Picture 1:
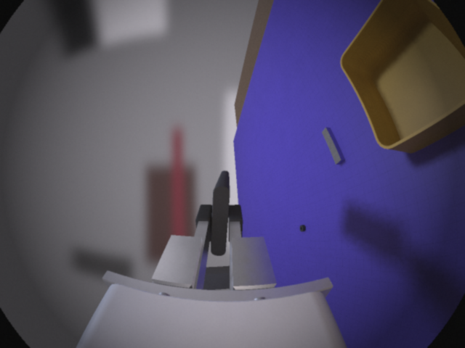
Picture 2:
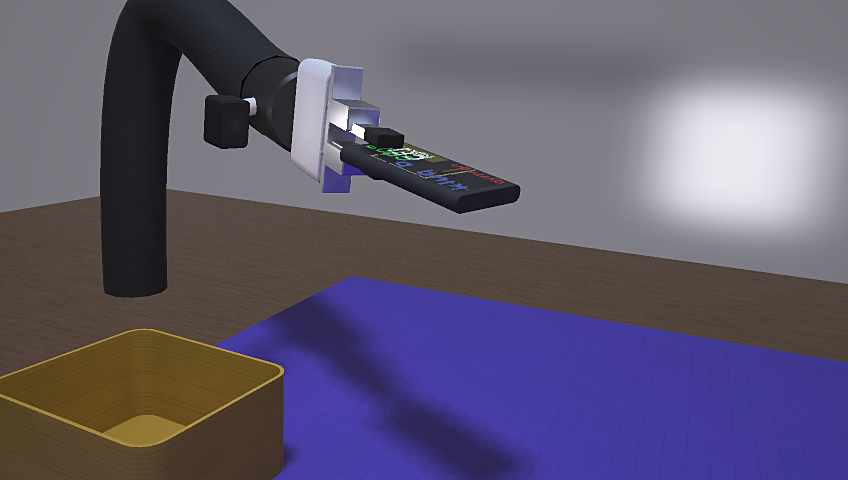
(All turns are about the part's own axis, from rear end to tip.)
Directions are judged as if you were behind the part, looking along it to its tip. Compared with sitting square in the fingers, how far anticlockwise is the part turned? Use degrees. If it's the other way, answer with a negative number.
-4
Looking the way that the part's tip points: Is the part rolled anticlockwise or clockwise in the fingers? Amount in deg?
Clockwise, 4°
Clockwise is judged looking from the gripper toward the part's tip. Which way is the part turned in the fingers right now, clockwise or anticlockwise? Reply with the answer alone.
Clockwise
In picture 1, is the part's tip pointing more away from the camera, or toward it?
Away
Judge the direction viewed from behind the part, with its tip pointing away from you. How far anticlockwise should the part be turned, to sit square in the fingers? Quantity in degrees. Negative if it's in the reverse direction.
4
